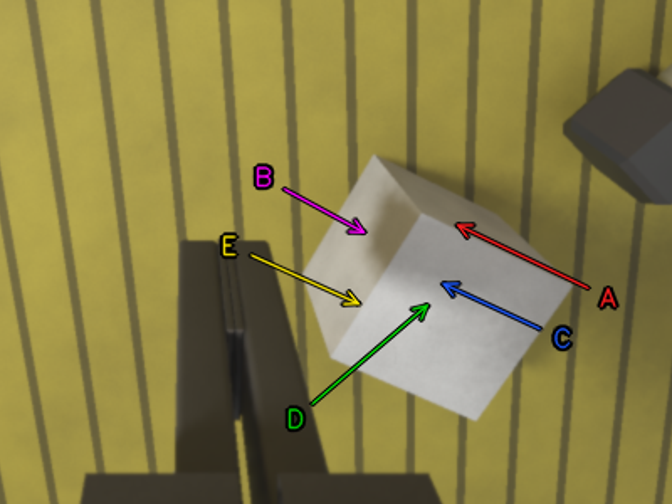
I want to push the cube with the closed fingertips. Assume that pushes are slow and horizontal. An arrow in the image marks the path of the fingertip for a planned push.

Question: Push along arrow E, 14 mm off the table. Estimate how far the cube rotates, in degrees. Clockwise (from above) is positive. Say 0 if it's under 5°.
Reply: -36
